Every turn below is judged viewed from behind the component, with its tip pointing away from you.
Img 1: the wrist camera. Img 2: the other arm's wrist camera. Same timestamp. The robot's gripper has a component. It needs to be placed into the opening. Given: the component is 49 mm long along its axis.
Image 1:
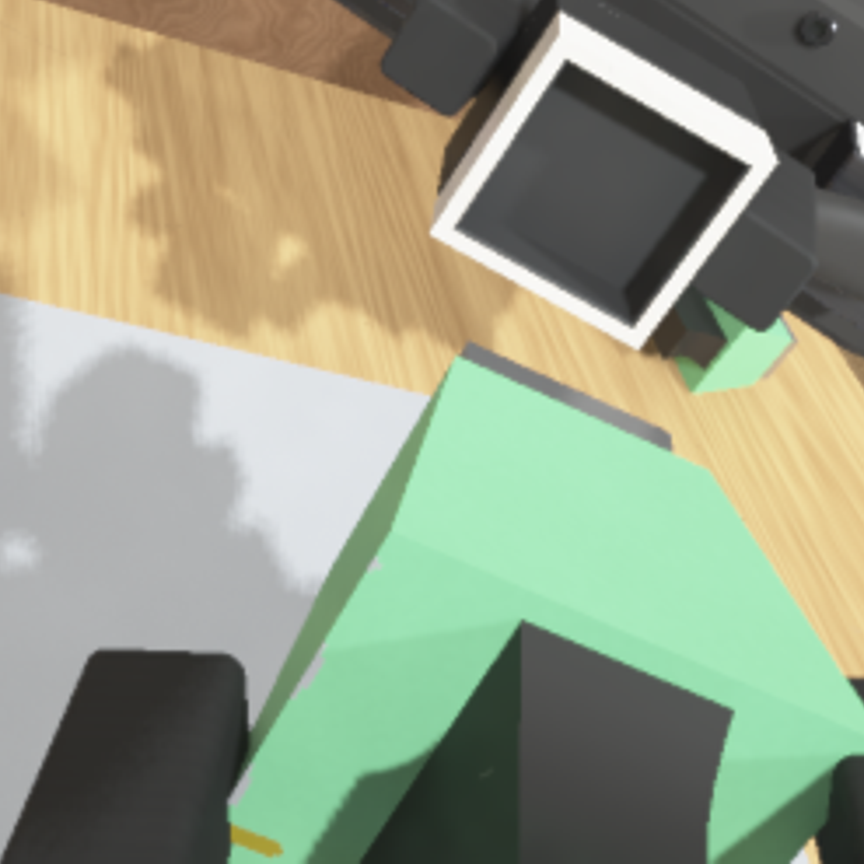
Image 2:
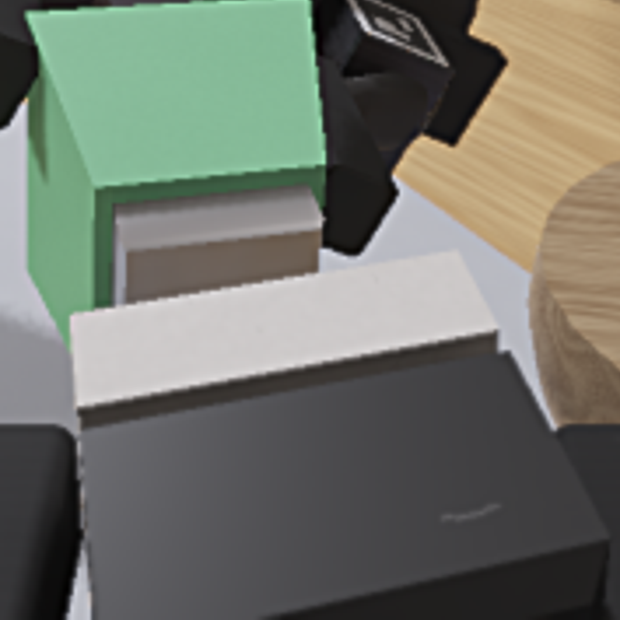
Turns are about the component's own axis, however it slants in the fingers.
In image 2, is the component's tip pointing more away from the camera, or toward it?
toward
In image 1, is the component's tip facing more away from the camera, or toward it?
away
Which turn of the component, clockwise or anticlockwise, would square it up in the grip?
anticlockwise
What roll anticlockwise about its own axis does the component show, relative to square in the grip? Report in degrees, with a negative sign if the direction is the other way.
-27
